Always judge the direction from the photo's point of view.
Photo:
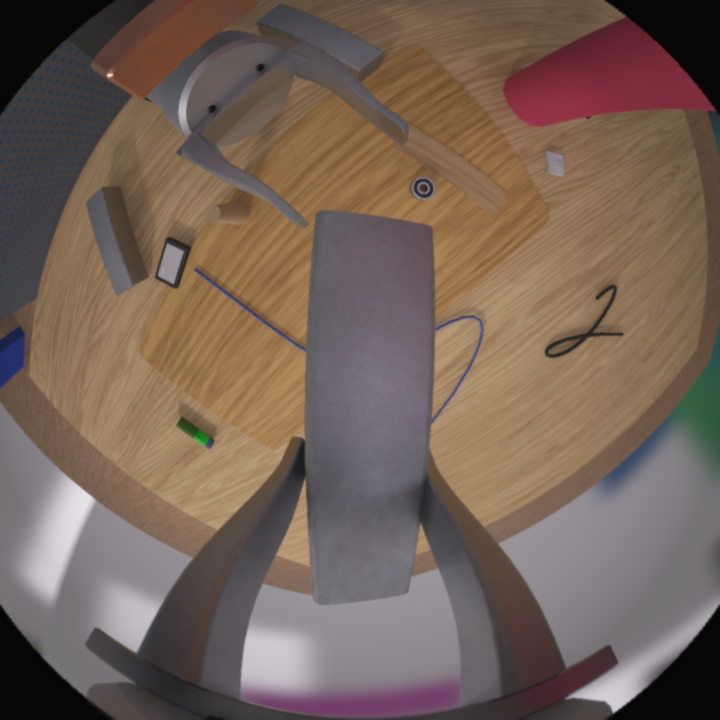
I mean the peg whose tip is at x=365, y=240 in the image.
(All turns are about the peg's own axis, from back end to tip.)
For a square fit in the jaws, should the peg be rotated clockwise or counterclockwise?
counterclockwise
